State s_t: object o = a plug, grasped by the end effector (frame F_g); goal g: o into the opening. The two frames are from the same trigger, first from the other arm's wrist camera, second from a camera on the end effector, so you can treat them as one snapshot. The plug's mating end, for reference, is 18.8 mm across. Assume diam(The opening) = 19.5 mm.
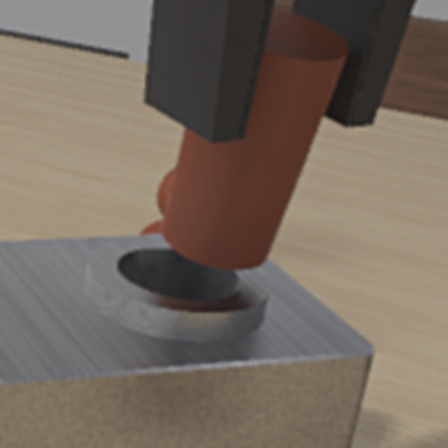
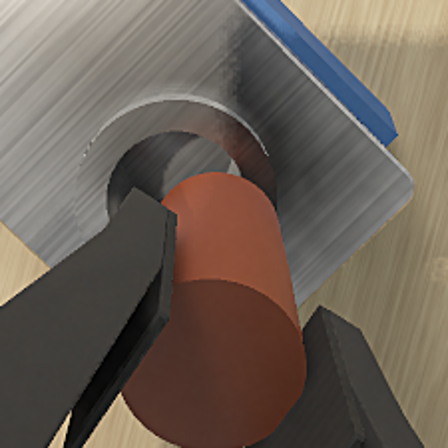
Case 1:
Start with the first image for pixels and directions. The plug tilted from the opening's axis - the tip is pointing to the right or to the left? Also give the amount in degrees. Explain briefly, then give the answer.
Tip at [214, 241]
30 mm back along its center line: [270, 62]
If it were straight, that would be at [250, 53]
The difference has a component of 21.8 px to the right
At about 6.94 px/mm, that's 21.8 / 6.94 = 3.1 mm
Its rear end leans asin(3.1 / 30) = 6° that way, so its tip points to the left
So: 6° left
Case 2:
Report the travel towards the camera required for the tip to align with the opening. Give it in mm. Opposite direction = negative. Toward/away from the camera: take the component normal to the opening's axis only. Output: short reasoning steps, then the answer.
The first image: tip at [214, 241], opening at [178, 273]
The second image: tip at [216, 232], opening at [176, 200]
Let g be the gap along the axis, d the offset away from the first image's camera, and s the offset to the right in the first image
s ≈ 4.5 mm
In the first image it looks 5.7 mm out along the axis: 0.92 g + 0.39 d = 5.7
In the second image it looks 5.5 mm across the axis (right is positive): 0.97 d + 0.25 s = 5.5
Solving: g = 4.3 mm, d = 4.5 mm
So: 4.5
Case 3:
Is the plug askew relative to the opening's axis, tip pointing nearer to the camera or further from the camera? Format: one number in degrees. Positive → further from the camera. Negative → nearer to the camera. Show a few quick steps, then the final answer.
If it were straight, the plug would be seen about 69° from end-on
It's seen about 64° from end-on
Its rear end leans 69 - 64 = 5° nearer to the camera, so its tip points further from the camera
So: 5
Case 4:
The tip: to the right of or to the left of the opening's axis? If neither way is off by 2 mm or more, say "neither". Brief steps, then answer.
Tip at [214, 241], opening at [178, 273]
Gap along the axis ≈ 4.3 mm
Pushed straight in, it lands at [209, 267]
Its miss has a component of 29.3 px to the right
Scale that way ≈ 6.47 px/mm
Offset = 29.3 / 6.47 = 4.5 mm
So: right
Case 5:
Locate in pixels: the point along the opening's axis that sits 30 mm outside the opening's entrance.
[212, 84]
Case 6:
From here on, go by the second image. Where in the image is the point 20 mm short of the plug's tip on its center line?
[213, 301]
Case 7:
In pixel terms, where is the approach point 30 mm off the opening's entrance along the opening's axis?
[175, 270]
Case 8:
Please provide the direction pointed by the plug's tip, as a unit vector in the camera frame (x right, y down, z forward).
[0.03, -0.23, 0.97]
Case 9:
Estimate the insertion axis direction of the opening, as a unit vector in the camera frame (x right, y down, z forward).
[-0.02, -0.11, 0.99]
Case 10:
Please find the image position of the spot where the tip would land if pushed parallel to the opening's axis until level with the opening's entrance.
[215, 223]
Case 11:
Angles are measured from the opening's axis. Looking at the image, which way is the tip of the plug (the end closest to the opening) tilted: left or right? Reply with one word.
right
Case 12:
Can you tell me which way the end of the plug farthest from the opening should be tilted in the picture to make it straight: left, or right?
Right
